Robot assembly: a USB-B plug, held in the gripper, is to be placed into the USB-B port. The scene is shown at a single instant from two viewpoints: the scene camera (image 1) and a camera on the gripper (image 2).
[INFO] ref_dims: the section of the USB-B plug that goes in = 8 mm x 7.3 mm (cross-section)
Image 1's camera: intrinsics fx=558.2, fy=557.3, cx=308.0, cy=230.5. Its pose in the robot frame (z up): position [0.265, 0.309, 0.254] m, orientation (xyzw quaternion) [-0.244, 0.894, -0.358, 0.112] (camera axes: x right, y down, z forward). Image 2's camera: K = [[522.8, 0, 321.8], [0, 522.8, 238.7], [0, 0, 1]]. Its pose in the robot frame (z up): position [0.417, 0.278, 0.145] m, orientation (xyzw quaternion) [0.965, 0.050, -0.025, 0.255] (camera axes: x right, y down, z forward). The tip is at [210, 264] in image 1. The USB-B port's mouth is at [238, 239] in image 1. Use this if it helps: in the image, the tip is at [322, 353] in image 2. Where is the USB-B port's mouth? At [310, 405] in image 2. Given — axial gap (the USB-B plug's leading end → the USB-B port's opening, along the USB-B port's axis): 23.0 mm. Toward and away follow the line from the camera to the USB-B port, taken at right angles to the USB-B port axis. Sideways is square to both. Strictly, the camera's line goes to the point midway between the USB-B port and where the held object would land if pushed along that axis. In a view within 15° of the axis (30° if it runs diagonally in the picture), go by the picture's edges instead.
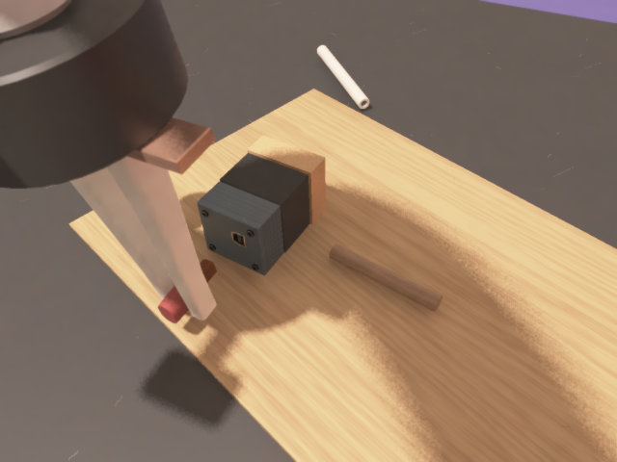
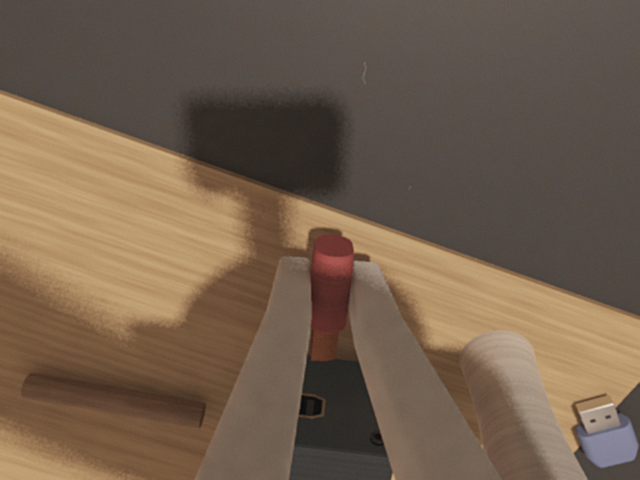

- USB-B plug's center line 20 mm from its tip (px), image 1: [187, 291]
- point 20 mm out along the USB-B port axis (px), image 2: [315, 359]
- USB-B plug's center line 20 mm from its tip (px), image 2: [328, 296]
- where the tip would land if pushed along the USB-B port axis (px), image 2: [316, 407]
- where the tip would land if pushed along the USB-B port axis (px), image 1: [235, 237]
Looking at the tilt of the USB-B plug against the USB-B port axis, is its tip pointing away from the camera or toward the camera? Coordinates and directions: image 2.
toward
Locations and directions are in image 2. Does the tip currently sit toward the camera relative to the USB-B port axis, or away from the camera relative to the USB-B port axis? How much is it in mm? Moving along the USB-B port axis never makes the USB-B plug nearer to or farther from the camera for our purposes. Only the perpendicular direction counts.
0.2 mm toward
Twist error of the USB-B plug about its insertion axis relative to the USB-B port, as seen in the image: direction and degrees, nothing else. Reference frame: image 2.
counterclockwise 6°
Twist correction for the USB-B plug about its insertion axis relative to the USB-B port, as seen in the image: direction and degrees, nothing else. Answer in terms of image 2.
clockwise 6°
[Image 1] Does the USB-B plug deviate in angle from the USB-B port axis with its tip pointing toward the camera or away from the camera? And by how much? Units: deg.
4° toward
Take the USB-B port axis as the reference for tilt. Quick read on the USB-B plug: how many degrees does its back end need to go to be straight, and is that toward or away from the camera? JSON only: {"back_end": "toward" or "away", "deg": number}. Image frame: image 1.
{"back_end": "toward", "deg": 4}
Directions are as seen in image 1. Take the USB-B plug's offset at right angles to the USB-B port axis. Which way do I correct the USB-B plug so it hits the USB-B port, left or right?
right
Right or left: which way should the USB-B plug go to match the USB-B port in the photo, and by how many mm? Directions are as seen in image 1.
Right, 1.9 mm
